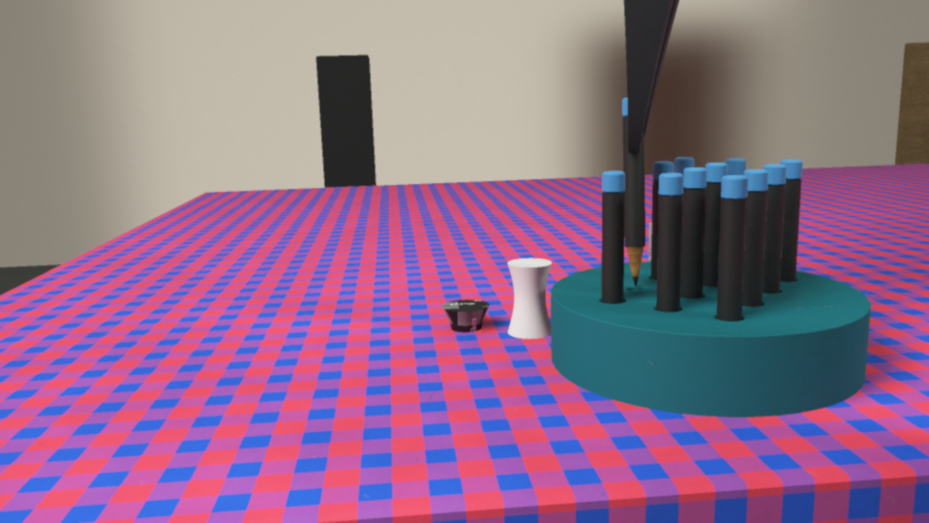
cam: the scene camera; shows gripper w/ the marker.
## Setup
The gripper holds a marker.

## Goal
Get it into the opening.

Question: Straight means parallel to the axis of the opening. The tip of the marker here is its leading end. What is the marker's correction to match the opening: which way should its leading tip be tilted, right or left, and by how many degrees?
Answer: Left, 2 degrees
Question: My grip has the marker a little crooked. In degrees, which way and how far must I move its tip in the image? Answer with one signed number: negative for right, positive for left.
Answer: 2°
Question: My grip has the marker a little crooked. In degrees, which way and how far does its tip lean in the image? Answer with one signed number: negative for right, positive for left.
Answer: -2°
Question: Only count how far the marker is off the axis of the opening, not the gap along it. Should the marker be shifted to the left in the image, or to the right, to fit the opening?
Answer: It should be shifted to the right.
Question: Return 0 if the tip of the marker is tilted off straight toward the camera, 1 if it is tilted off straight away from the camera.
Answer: 0
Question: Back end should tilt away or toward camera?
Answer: toward
